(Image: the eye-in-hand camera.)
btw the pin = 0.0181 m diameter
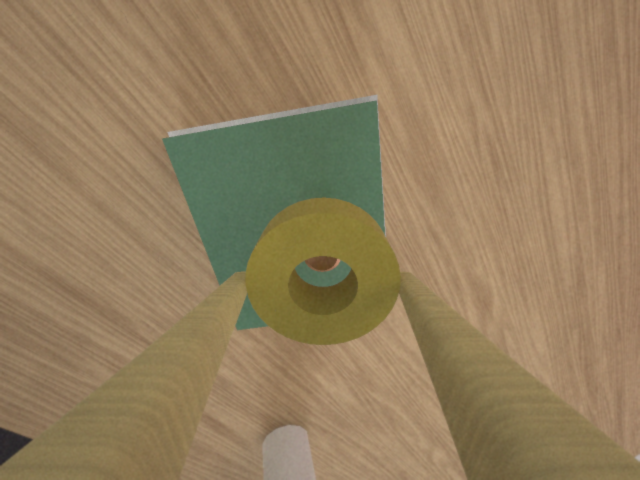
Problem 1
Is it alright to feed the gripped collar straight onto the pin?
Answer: Yes. It's lined up and straight, so push it straight on.
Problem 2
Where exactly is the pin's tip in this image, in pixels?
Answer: (322, 257)
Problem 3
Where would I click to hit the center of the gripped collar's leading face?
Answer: (323, 261)
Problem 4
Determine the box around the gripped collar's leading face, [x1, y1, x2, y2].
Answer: [258, 197, 388, 313]
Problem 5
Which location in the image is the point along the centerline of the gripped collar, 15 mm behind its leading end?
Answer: (323, 279)
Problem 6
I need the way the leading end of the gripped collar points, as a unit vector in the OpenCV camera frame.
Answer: [0.00, -0.42, 0.91]
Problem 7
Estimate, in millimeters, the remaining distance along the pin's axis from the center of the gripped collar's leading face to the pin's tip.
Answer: 7 mm
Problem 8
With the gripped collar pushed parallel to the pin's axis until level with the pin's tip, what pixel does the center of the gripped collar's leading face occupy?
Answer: (322, 254)
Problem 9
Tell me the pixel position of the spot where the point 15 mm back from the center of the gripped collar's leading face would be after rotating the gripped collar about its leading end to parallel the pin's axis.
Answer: (323, 280)
